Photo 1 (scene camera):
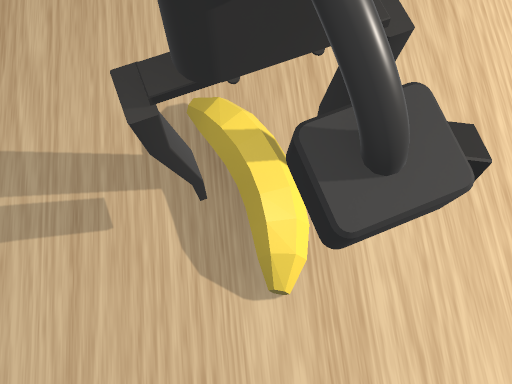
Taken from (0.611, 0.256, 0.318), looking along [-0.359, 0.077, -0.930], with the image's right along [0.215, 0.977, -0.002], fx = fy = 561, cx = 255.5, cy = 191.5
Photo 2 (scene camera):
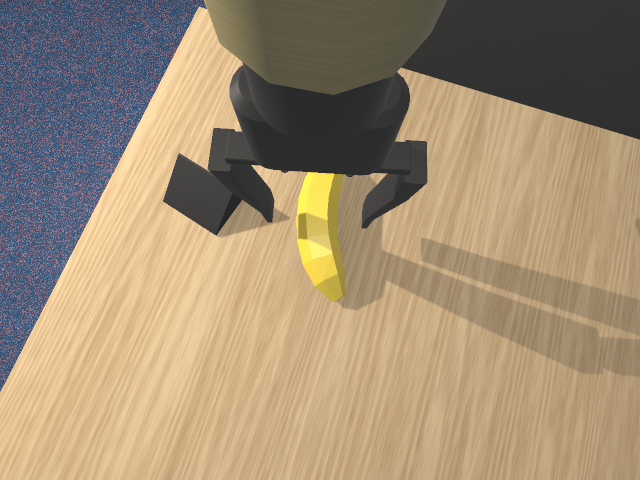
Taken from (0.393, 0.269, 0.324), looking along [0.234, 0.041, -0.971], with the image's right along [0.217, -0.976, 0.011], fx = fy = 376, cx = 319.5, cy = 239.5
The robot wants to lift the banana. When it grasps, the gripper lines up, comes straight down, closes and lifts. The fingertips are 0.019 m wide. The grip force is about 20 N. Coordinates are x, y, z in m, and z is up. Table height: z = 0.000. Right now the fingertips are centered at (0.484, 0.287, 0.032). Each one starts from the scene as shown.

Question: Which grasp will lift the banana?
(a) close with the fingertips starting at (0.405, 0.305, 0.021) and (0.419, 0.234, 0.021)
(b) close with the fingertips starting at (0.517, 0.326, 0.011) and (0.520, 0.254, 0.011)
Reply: (b)
